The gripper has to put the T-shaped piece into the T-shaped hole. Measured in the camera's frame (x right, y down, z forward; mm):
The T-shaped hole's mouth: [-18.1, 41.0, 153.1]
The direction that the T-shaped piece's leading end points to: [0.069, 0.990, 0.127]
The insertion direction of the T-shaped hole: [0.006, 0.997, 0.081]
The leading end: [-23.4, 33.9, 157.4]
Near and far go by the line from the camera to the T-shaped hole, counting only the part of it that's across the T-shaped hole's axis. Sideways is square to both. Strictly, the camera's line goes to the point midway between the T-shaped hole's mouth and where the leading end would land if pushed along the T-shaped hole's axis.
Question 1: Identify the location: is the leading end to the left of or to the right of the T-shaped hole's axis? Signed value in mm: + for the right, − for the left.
-4.5

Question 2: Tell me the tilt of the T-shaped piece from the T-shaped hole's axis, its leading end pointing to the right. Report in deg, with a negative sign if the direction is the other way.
+4

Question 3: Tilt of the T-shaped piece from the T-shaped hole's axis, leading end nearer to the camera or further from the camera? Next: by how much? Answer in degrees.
Further, 2°

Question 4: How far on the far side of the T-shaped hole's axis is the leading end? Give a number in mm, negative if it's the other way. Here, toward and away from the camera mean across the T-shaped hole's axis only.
+5.6
